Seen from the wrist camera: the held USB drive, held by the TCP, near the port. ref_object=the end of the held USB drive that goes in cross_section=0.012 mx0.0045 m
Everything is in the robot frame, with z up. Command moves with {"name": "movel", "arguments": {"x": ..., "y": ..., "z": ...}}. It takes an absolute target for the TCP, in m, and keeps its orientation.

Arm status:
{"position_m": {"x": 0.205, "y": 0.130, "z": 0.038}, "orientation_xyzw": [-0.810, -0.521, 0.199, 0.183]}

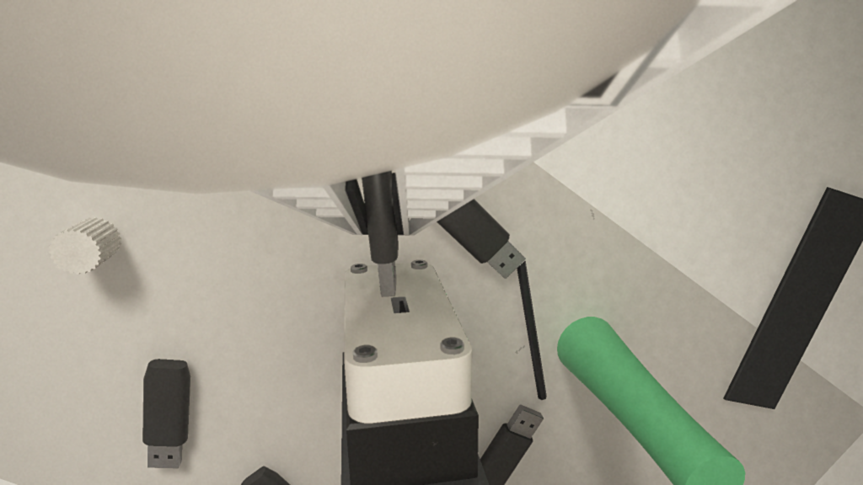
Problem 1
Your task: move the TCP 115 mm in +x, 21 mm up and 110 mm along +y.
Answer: {"name": "movel", "arguments": {"x": 0.320, "y": 0.240, "z": 0.059}}

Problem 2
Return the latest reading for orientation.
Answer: [-0.810, -0.521, 0.199, 0.183]
